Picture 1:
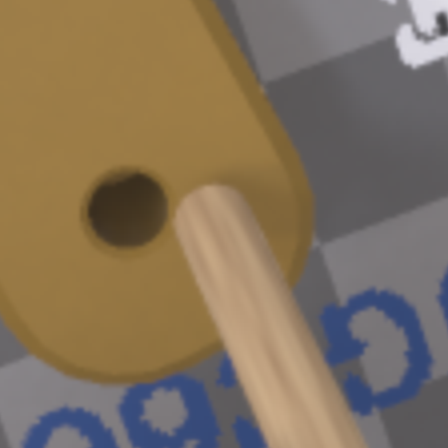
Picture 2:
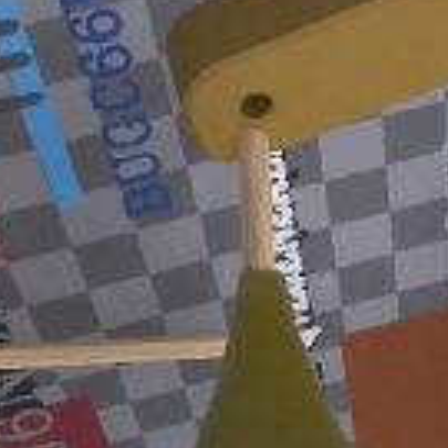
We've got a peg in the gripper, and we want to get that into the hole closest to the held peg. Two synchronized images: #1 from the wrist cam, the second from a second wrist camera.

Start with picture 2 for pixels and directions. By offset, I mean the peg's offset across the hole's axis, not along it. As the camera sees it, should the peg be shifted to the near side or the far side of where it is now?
the near side
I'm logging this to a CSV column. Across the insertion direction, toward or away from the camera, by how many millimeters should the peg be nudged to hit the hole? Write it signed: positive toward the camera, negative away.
4.2
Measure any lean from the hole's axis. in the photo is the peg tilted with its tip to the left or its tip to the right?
right
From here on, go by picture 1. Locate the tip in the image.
(212, 219)
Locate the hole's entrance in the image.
(129, 212)
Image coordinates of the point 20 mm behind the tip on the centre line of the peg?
(289, 387)
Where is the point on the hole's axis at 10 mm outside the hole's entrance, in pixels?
(144, 262)
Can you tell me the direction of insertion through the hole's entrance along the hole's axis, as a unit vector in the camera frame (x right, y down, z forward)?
[-0.22, -0.19, 0.96]
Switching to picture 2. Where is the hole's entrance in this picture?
(256, 108)
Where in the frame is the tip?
(253, 141)
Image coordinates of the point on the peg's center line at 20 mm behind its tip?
(257, 239)
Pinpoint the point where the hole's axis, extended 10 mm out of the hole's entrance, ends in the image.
(272, 149)
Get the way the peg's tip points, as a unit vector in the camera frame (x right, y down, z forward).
[-0.02, -0.68, 0.73]
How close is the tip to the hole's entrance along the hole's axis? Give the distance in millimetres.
2.0 mm
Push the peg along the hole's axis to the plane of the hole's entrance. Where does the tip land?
(250, 133)
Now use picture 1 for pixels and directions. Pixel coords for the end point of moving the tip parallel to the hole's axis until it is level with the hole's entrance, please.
(208, 210)
